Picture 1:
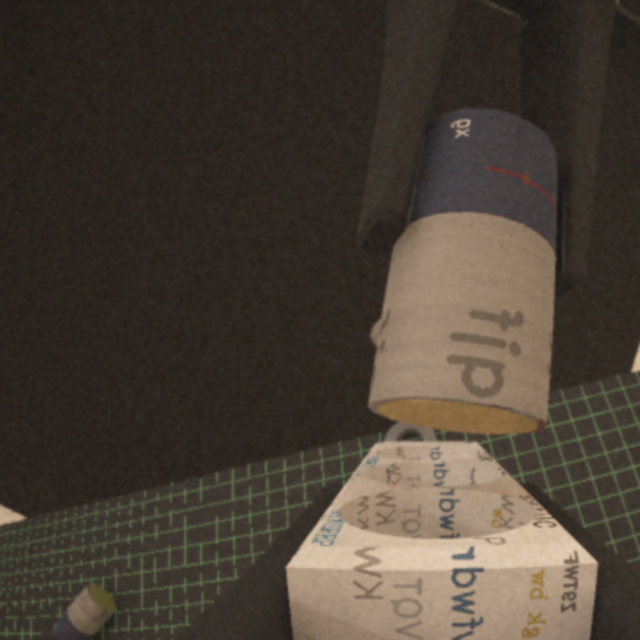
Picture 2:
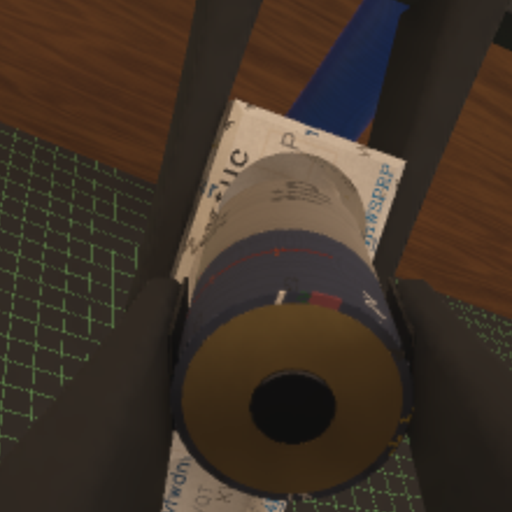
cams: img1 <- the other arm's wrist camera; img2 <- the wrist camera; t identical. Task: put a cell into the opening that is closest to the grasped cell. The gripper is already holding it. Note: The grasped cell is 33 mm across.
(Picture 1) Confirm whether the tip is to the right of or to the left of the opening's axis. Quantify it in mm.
3.4 mm right
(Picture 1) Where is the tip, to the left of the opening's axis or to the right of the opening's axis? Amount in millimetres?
3.4 mm right
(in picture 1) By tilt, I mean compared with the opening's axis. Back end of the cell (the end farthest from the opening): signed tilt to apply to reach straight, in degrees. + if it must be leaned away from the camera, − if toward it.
-14°
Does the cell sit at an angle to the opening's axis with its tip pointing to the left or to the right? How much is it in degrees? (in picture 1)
6 deg left
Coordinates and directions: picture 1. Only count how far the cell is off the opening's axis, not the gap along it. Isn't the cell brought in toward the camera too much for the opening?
No
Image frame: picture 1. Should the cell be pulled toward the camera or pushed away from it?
pulled
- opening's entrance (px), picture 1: [437, 508]
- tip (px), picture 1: [456, 419]
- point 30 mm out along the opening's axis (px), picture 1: [438, 339]
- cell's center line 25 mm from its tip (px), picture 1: [470, 295]
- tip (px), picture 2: [284, 256]
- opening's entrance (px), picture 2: [292, 230]
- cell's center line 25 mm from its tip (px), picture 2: [286, 303]
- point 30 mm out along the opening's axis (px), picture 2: [326, 249]
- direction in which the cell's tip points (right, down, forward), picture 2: [-0.07, -0.24, 0.97]
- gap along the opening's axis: 15.6 mm
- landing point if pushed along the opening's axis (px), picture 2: [269, 246]
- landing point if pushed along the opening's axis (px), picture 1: [456, 502]
